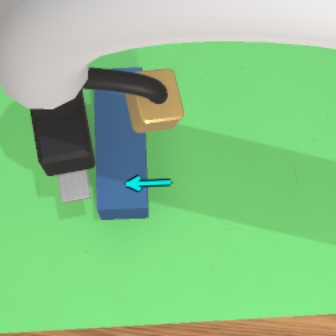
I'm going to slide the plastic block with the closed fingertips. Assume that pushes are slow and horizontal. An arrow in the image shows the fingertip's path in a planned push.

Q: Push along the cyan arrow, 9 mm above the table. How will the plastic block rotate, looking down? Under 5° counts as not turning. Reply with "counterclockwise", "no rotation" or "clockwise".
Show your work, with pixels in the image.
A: The push goes from (169, 182) to (128, 184).
In the image, it goes mostly left.
The center of mass is at (121, 144). Projected to the push's height, it's at (122, 148).
The push's line passes below the center of mass.
Pushing left, below the center of mass, turns it clockwise.
Answer: clockwise
